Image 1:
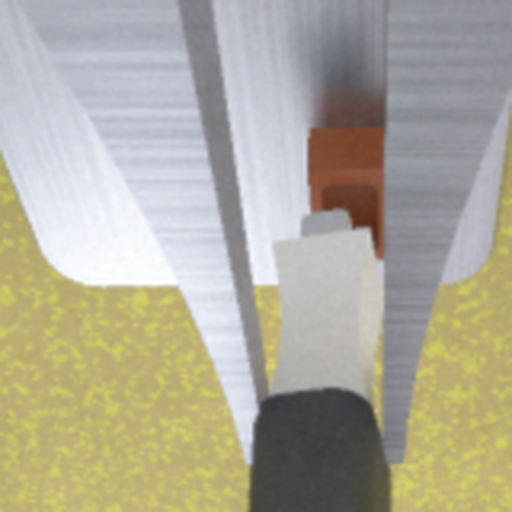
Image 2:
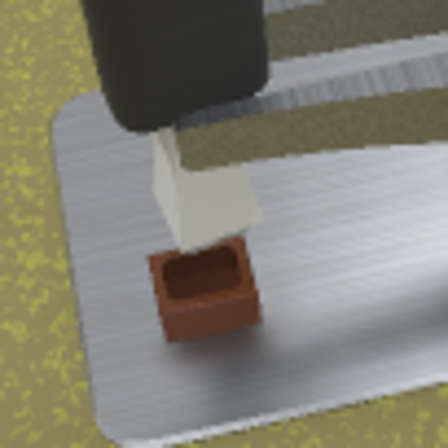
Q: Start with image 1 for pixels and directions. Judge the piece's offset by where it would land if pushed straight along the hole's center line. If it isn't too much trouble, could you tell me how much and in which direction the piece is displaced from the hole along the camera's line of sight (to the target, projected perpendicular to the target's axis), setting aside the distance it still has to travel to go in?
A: 2.9 mm toward the camera
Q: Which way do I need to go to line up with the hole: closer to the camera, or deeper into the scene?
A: Deeper into the scene.
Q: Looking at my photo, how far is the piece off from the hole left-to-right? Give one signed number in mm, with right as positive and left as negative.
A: -2.7 mm
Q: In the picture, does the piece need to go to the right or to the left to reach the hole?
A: It needs to go to the right.
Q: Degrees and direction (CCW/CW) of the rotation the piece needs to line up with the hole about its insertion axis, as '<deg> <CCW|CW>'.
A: 10 CW
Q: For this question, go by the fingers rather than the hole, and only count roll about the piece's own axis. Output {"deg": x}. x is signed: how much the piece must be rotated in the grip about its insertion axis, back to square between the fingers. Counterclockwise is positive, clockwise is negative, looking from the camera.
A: {"deg": -10}
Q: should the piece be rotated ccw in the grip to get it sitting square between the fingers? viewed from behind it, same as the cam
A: no
